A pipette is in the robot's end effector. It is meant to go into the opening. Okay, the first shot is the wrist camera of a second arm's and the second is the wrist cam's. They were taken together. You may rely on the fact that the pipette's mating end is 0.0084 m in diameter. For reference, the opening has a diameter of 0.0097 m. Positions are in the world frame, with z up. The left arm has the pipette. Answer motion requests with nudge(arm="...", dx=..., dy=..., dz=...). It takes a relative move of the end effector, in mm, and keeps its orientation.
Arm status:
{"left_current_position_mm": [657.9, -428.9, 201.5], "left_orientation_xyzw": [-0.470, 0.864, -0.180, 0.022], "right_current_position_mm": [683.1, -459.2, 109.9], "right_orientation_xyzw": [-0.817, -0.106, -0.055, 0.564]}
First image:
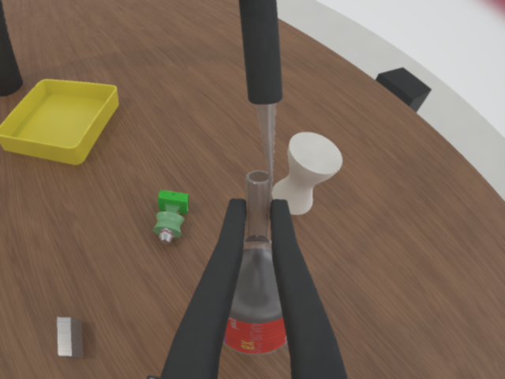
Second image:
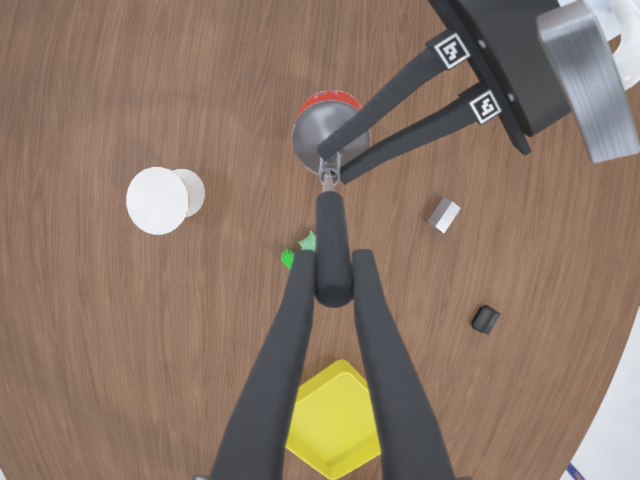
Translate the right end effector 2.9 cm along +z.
nudge(arm="right", dx=0.0, dy=0.0, dz=29.0)

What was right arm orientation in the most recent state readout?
[-0.817, -0.106, -0.055, 0.564]
